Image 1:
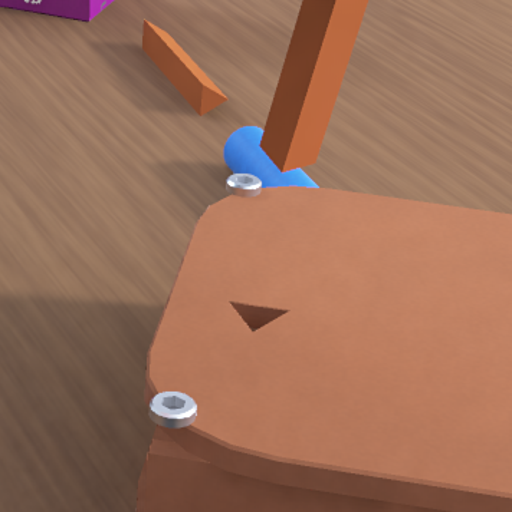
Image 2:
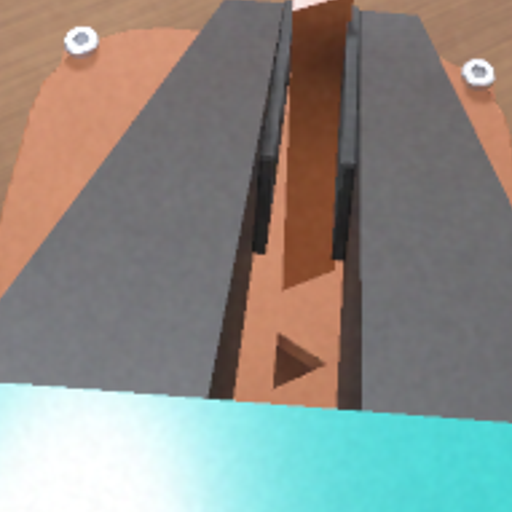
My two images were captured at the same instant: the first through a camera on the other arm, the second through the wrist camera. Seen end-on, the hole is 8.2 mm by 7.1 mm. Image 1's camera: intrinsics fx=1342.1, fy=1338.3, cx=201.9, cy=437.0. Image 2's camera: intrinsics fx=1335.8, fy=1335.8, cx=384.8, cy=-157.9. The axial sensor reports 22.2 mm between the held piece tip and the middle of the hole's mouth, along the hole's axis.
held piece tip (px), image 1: [285, 160]
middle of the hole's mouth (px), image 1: [257, 314]
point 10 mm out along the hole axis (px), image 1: [265, 247]
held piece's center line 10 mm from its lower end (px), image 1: [309, 85]
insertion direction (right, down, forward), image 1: [-0.08, 0.82, 0.57]
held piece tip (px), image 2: [301, 268]
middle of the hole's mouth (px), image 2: [292, 361]
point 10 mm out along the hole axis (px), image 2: [296, 325]
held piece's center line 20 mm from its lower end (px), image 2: [306, 154]
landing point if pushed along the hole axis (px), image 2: [293, 354]
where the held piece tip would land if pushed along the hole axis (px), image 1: [265, 315]

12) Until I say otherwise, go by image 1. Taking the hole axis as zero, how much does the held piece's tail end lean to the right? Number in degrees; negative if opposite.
+10

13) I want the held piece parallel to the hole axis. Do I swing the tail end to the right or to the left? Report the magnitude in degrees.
left, 10°

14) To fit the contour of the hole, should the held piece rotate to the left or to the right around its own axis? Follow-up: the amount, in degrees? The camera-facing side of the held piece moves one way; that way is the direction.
0°

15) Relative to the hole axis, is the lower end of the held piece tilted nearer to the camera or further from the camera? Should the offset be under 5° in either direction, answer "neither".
neither

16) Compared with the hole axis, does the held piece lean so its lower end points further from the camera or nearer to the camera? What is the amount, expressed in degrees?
nearer, 1°
